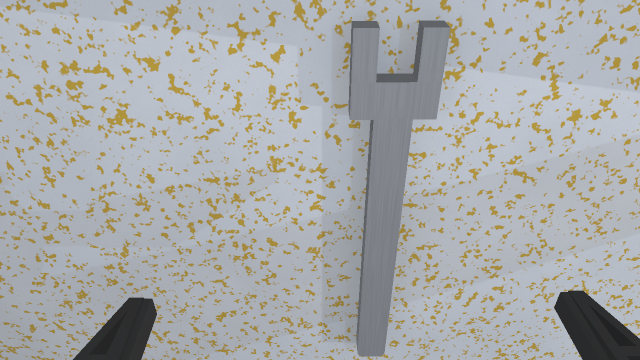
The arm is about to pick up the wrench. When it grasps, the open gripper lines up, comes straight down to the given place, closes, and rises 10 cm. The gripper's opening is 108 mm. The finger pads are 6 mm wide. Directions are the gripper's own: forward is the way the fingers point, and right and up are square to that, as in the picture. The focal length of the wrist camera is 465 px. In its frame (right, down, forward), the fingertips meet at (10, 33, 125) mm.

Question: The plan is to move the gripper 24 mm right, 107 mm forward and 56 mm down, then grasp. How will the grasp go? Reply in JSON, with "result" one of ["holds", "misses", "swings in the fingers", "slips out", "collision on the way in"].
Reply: {"result": "holds"}
